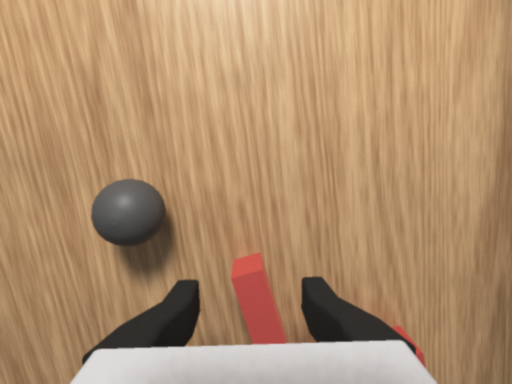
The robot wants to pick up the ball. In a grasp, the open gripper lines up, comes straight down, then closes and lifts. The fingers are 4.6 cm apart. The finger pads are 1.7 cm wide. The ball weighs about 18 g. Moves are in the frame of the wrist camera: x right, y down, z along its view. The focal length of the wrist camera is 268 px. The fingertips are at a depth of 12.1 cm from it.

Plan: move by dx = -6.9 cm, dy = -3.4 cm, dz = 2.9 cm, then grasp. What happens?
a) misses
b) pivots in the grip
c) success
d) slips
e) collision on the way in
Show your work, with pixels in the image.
Open fingertips: (87, 215) and (170, 213)
Their height above the table: 2.3 cm
Way in: clear.
The fingers overlap it by 1.5 cm from their tips.
Width at the pads: 3.6 cm
Once gripped, the pads press on it about 10° from head-on.
Weight: about 18 g
Center of mass: (130, 212), 0.0 cm horizontally from the middle of where it's gripped
The pads can hold that.
Answer: c
